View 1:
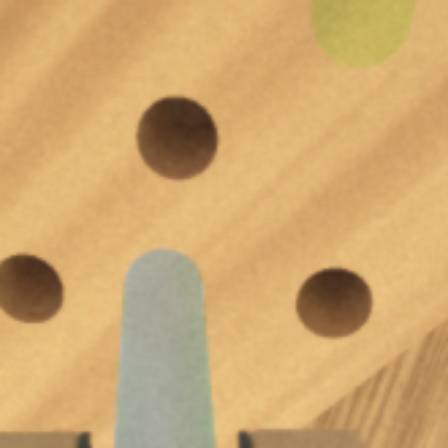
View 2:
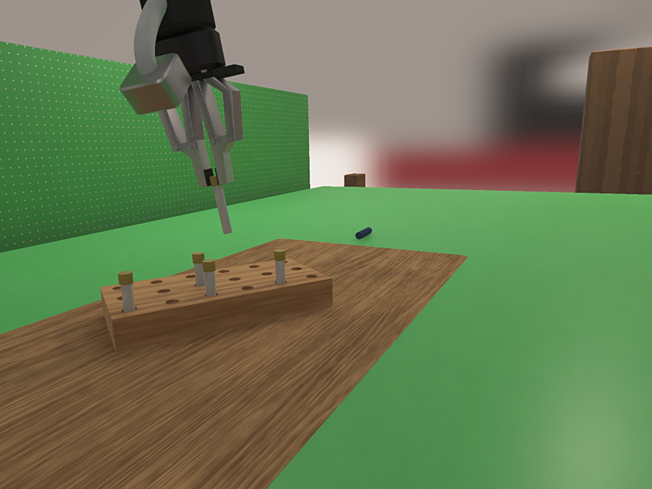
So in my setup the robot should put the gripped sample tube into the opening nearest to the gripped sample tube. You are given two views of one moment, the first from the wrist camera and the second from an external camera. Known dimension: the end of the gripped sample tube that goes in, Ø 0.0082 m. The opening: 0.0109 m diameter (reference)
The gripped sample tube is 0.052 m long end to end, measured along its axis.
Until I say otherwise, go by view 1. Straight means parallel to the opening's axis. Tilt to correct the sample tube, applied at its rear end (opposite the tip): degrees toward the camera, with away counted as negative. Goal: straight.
-6°
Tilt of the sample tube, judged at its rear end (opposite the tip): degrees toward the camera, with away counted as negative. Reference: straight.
6°
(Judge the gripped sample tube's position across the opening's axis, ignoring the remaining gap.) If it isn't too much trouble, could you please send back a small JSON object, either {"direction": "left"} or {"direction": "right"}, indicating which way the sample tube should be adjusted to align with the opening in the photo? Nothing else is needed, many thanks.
{"direction": "left"}
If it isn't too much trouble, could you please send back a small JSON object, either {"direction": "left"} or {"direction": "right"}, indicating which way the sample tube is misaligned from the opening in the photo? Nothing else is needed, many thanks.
{"direction": "right"}
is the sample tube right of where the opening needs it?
yes
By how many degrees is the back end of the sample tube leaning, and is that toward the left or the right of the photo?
7°, toward the right.
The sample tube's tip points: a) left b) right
a
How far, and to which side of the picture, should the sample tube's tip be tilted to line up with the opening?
7° to the right
